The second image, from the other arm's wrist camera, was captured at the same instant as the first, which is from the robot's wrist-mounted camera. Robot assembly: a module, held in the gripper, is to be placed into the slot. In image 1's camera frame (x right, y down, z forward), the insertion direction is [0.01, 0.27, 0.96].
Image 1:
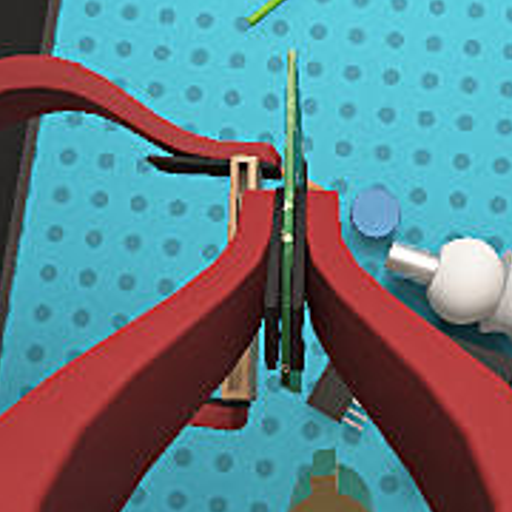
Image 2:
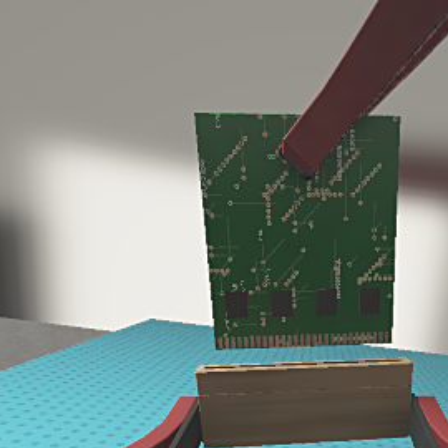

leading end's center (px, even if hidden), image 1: (299, 275)
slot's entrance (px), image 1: (239, 271)
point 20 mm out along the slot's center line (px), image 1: (230, 256)
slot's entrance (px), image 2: (306, 363)
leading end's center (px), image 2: (305, 346)
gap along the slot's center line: 2 mm
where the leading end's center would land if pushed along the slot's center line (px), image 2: (305, 353)
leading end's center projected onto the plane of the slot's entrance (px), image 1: (300, 276)
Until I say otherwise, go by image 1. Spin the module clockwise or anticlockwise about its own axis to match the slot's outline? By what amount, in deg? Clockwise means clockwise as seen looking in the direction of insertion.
0 deg
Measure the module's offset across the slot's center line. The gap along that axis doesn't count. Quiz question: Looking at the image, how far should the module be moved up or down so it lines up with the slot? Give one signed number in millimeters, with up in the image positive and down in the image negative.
+1 mm
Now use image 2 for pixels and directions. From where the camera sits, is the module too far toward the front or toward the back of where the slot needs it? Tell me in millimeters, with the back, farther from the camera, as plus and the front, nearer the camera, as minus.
+16 mm
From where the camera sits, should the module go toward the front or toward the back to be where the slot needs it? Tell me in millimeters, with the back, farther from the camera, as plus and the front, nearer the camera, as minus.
-16 mm
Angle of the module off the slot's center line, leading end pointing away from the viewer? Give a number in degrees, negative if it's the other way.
0
